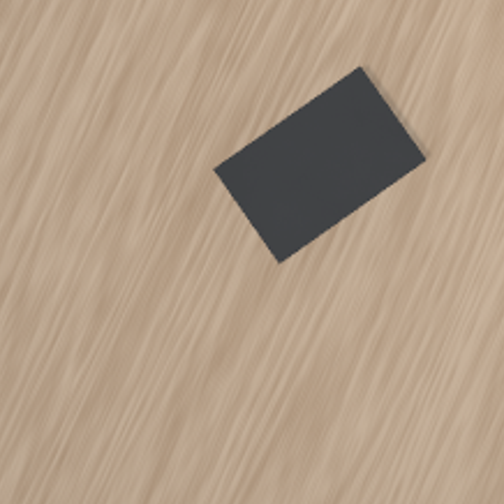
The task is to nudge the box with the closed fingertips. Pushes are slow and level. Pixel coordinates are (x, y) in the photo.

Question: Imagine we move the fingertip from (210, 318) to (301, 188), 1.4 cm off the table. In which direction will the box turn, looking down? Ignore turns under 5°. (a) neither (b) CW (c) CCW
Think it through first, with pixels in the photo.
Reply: In the photo, it goes mostly up.
The center of mass is at (319, 163).
The push's line passes through the center of mass.
Pushing up, through the center of mass, slides it with almost no turn.
Answer: a
